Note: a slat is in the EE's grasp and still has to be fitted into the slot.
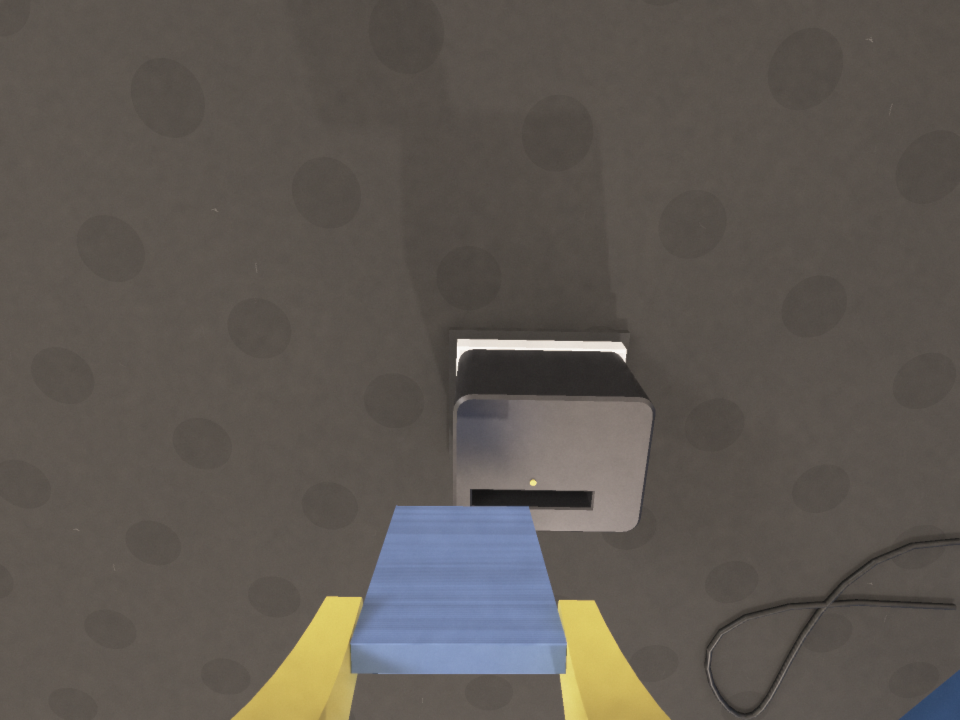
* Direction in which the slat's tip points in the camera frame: [-0.02, -0.12, 0.99]
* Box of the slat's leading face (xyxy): [396, 505, 528, 525]
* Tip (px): (462, 515)
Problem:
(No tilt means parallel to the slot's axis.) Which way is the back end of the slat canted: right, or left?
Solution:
It's canted right.
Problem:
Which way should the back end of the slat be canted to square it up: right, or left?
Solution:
It should be canted left.
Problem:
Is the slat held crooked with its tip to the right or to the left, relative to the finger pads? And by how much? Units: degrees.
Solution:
Left, 1 deg
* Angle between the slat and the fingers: 14 deg
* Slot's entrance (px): (532, 499)
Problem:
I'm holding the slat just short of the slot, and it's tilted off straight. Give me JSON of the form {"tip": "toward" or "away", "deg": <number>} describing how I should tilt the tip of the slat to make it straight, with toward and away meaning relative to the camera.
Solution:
{"tip": "toward", "deg": 14}
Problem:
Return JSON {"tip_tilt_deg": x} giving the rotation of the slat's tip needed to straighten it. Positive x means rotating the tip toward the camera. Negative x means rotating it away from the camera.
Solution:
{"tip_tilt_deg": 14}
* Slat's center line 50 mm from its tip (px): (460, 612)
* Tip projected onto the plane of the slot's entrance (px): (464, 482)
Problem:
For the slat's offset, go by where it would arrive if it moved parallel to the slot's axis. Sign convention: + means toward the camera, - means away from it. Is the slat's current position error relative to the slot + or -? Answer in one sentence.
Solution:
The error is +.
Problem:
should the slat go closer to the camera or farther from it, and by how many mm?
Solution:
farther from the camera, 7.5 mm
